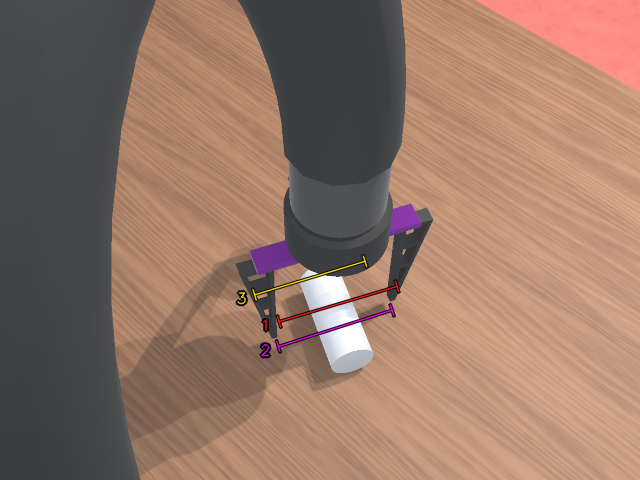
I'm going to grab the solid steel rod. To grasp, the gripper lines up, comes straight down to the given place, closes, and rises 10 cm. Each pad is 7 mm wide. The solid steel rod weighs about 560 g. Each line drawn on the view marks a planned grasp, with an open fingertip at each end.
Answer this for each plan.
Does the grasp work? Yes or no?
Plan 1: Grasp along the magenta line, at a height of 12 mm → Yes
